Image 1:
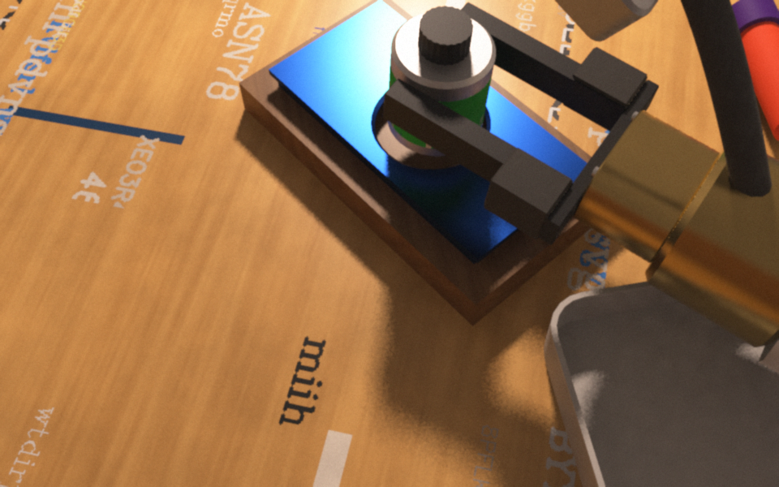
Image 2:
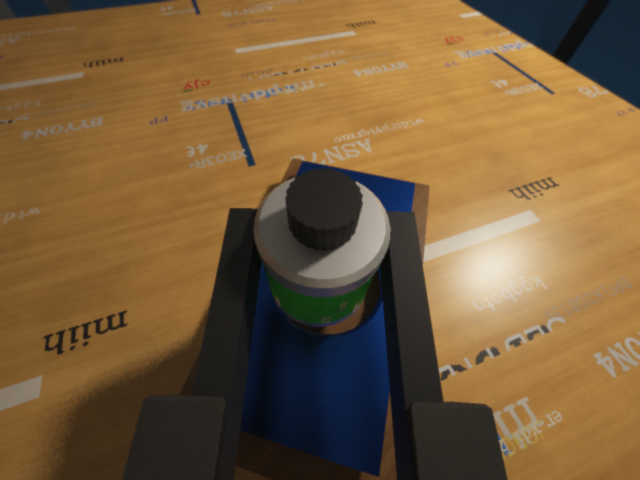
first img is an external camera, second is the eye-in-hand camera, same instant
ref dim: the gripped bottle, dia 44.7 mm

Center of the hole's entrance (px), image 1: (430, 121)
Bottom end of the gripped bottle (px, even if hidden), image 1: (434, 120)
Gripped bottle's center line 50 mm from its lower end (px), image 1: (443, 44)
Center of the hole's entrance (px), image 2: (327, 278)
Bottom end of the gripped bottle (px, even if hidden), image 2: (318, 279)
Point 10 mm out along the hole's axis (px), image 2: (328, 269)
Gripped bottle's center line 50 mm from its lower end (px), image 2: (322, 219)
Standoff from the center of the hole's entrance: 8.1 mm
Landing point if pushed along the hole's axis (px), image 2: (318, 286)
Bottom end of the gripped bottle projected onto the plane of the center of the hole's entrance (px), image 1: (433, 131)
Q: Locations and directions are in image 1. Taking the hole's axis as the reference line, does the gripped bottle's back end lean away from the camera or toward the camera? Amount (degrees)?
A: Toward, 1°
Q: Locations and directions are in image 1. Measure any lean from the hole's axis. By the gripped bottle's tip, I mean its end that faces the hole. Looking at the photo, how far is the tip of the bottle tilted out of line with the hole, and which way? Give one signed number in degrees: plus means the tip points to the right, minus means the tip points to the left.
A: -3°
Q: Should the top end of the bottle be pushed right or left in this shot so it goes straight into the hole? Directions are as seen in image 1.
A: Left.
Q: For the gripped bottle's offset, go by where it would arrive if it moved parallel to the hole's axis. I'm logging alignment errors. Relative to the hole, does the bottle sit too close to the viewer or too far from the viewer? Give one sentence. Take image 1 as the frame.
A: It sits too close to the viewer.
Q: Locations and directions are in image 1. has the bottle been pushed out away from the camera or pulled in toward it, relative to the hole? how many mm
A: pulled in toward the camera, 6.1 mm
